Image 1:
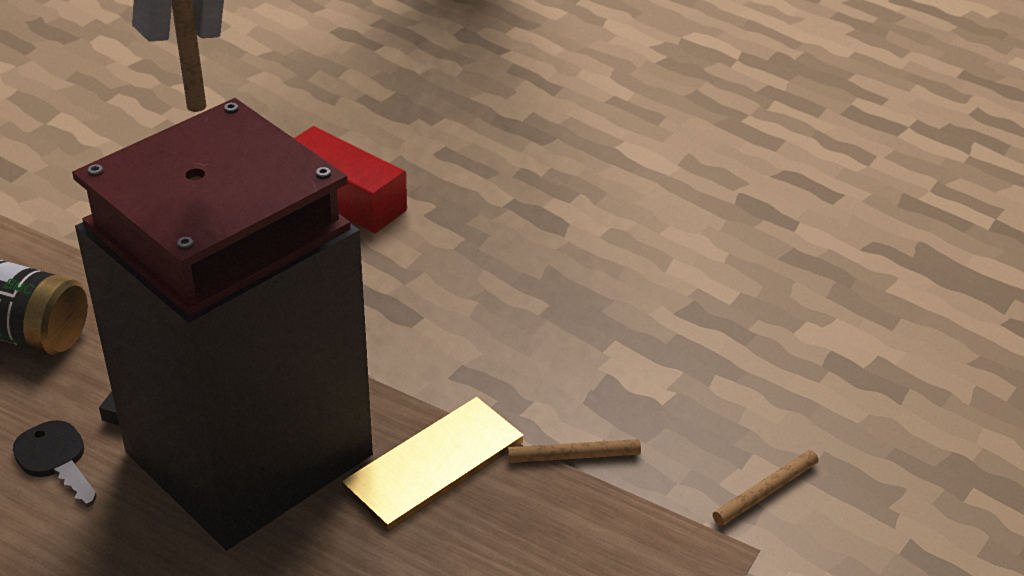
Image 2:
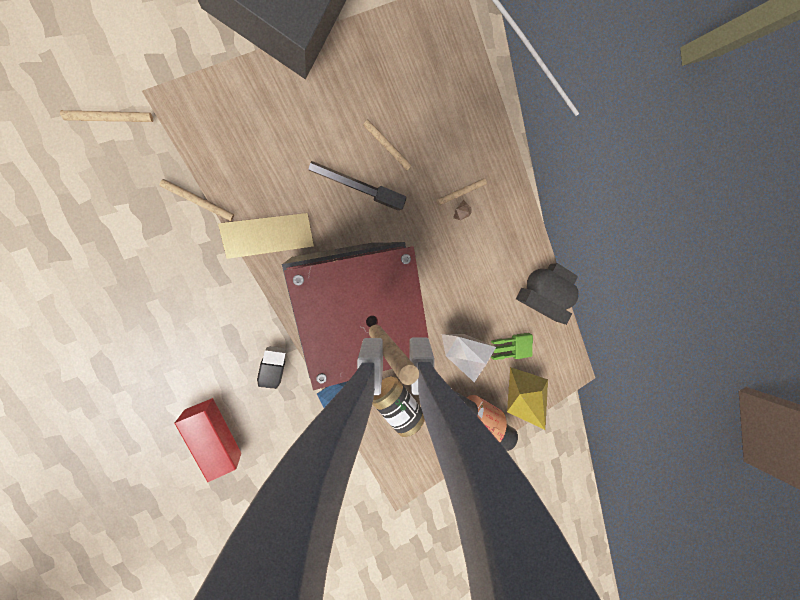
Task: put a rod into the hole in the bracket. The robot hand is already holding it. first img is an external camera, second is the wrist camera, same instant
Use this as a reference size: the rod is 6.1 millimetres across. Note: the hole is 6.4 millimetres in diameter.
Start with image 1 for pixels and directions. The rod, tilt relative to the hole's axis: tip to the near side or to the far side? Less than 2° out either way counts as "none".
none
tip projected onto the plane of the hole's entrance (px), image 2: (365, 318)
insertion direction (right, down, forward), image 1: [-0.03, 0.75, 0.66]
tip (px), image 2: (375, 331)
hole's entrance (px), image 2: (372, 321)
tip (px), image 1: (196, 106)
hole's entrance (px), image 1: (195, 174)
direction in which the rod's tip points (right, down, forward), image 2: [-0.28, -0.15, 0.95]
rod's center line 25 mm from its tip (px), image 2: (388, 348)
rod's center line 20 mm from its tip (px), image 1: (188, 51)
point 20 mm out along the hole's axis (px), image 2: (379, 331)
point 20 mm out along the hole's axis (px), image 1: (187, 123)
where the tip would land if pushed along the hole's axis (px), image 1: (206, 173)
